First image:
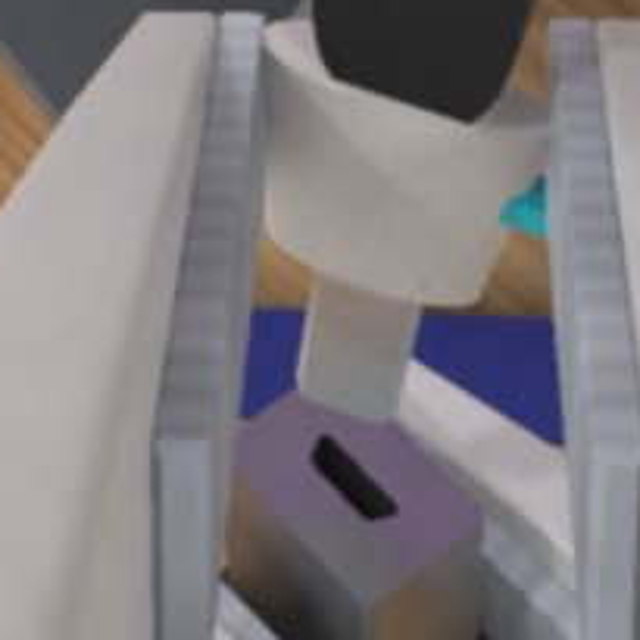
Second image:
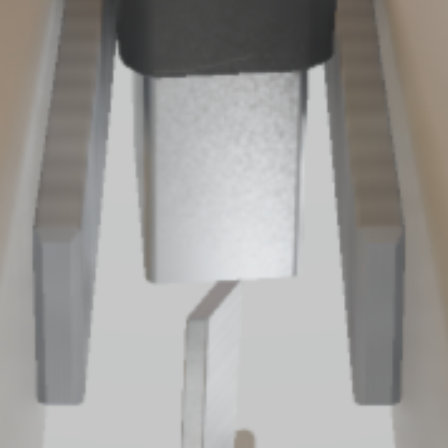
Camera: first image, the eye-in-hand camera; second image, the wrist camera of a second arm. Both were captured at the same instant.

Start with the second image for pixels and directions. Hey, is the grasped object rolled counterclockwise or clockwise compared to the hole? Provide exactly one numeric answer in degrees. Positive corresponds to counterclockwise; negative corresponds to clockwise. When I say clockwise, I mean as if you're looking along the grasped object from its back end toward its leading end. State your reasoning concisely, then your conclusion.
Across its leading end, its midline runs from (207, 292) to (226, 298)
Matched to the hole, that would run from (206, 295) to (227, 294)
So it's rolled about 32° counterclockwise
=> 32
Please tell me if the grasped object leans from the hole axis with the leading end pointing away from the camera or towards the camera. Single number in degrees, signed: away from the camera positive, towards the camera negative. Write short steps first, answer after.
Leading end at (217, 295)
10 mm back along its center line: (211, 424)
If it were straight, that would be at (215, 410)
The difference has a component of 14.9 px towards the camera
At about 11.61 px/mm, that's 14.9 / 11.61 = 1.3 mm
Its back end leans asin(1.3 / 10) = 7° that way, so its leading end points away from the camera
=> 7
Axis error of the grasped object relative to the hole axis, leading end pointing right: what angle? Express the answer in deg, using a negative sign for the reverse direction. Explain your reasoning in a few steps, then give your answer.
Leading end at (217, 295)
10 mm back along its center line: (211, 424)
If it were straight, that would be at (215, 410)
The difference has a component of 4.0 px left
At about 15.06 px/mm, that's 4.0 / 15.06 = 0.3 mm
Its back end leans asin(0.3 / 10) = 2° that way, so its leading end points right
=> 2
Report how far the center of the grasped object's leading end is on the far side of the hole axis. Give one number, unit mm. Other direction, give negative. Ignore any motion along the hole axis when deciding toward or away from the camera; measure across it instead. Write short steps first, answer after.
The second image: leading end at (217, 295), hole at (213, 198)
The first image: leading end at (343, 402), hole at (350, 480)
Let g be the gap along the axis, d the offset away from the second image's camera, and s the offset to the right in the second image
s ≈ 0.3 mm
In the second image it looks 6.0 mm out along the axis: 0.76 g - 0.65 d = 6.0
In the first image it looks 4.4 mm out along the axis: 0.54 g + 0.59 d - 0.6 s = 4.4
Solving: g = 8.2 mm, d = 0.3 mm
=> 0.3
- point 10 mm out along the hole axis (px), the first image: (349, 382)
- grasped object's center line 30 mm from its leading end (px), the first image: (406, 94)
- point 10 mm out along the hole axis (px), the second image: (212, 319)
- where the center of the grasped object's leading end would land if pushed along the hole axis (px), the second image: (218, 196)
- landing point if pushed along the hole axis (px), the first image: (344, 481)
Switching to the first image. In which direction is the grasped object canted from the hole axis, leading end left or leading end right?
left
